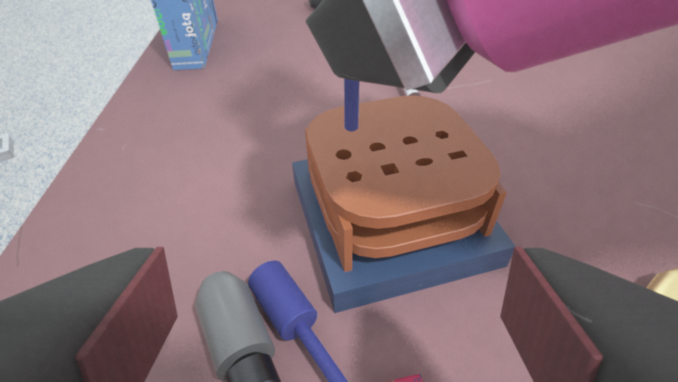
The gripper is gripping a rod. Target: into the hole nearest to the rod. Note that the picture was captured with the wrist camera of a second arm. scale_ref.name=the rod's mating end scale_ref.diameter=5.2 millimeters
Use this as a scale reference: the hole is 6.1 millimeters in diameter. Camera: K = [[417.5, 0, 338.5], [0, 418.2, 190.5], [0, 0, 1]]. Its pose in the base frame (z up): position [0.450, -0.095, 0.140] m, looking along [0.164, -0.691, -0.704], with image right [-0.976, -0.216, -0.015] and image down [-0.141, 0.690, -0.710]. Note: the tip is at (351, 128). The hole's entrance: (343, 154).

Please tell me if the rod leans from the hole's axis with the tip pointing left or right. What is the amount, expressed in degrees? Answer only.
0.0°

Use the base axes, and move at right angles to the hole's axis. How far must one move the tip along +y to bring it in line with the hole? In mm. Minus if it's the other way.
2.3

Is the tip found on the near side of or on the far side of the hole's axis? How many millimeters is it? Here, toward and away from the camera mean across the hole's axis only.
far side, 1.8 mm

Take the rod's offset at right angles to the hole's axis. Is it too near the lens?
No

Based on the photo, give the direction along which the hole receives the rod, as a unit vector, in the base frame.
[0.00, 0.00, -1.00]

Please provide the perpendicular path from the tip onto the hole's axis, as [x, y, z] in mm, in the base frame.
[2.5, 2.3, 0.0]

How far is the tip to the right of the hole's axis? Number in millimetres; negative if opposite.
2.9

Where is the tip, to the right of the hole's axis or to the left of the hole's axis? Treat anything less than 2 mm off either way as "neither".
right

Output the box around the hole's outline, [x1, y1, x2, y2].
[335, 149, 351, 159]

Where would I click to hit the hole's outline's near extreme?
(343, 159)

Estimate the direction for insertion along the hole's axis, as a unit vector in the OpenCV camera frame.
[0.02, 0.71, 0.70]

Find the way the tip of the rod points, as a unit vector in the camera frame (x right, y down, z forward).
[0.02, 0.71, 0.70]

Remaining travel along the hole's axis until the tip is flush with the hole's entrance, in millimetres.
10.8 mm

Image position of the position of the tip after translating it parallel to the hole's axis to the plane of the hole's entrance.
(351, 151)

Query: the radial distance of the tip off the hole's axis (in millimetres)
3.4 mm
